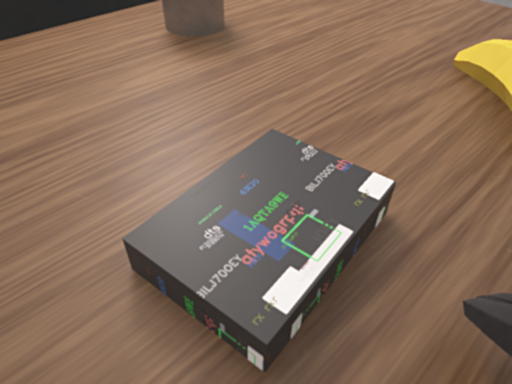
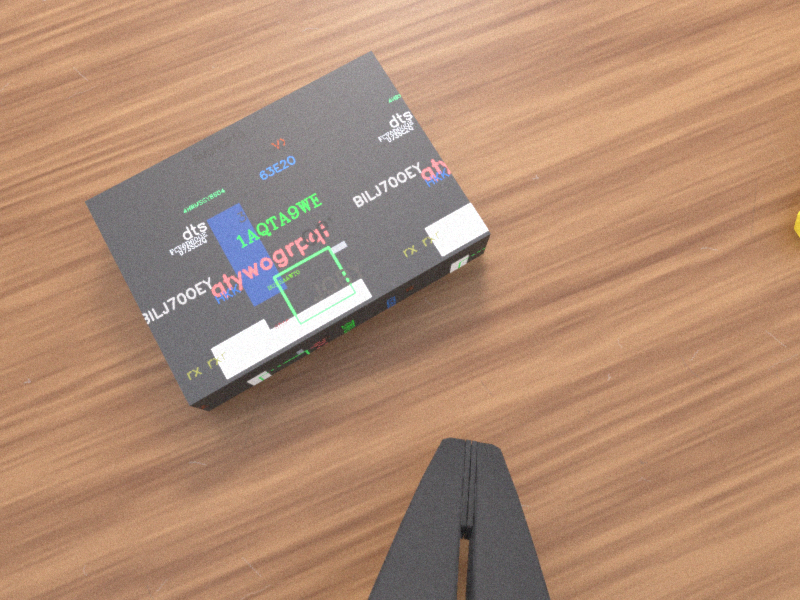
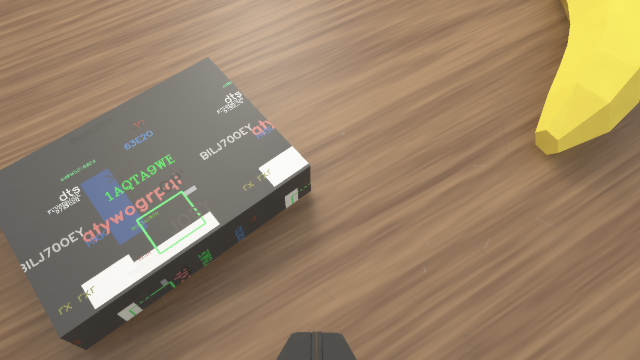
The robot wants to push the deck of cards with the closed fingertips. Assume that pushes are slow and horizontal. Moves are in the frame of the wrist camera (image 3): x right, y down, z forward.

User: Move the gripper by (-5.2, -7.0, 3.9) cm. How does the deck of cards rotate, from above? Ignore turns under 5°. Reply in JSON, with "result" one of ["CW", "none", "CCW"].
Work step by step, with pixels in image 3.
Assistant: The push goes from (316, 337) to (182, 125).
In image 3, it goes mostly up.
The center of mass is at (153, 187). Projected to the push's height, it's at (150, 181).
The push's line passes right of the center of mass.
Pushing up, right of the center of mass, turns it counterclockwise.
Answer: {"result": "CCW"}
